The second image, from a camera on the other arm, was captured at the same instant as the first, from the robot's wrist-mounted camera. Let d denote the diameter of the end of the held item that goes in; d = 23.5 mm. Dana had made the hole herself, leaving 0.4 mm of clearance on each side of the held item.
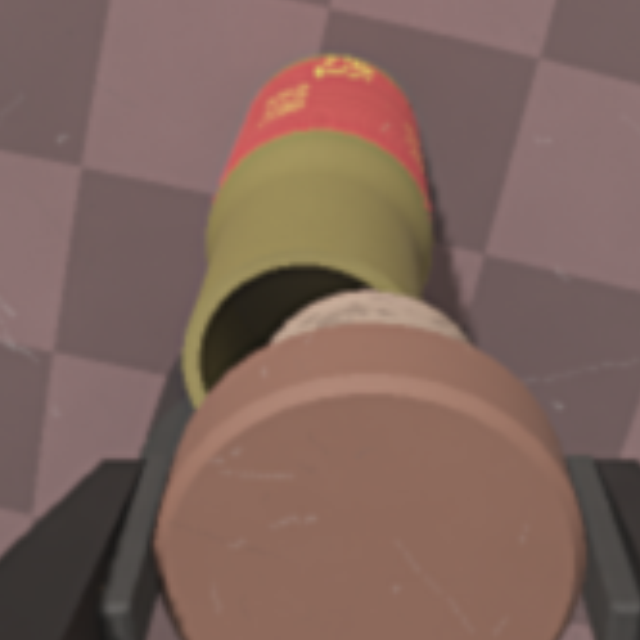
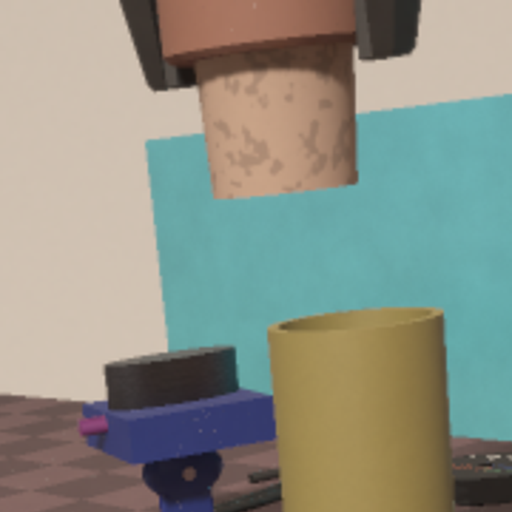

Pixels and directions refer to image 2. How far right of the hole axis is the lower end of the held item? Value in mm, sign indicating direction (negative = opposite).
-9

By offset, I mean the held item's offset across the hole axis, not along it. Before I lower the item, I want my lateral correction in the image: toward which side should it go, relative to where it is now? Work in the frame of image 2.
The right.

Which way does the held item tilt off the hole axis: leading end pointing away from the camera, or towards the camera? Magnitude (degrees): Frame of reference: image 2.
0.0°

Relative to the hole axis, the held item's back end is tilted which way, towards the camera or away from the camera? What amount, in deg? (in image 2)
0.0°

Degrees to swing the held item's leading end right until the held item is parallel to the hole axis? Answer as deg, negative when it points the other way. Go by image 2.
0.0

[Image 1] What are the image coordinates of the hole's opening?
[305, 365]

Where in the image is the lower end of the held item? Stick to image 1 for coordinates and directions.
[370, 399]

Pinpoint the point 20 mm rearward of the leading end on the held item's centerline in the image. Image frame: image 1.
[370, 503]

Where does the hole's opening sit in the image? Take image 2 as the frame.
[354, 319]

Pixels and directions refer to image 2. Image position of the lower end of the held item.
[285, 191]

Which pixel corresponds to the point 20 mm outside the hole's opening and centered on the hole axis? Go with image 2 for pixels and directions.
[344, 186]

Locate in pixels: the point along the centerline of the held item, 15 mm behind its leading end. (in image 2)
[276, 86]

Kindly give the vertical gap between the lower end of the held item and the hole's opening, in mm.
20

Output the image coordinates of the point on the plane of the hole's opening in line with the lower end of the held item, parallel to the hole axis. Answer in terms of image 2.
[296, 325]

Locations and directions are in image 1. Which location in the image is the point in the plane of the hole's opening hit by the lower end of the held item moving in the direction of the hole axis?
[370, 320]

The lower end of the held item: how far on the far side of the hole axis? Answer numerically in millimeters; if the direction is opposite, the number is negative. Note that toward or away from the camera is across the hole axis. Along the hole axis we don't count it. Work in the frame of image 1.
-6

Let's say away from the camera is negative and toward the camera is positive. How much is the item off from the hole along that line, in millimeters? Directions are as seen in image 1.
+6 mm
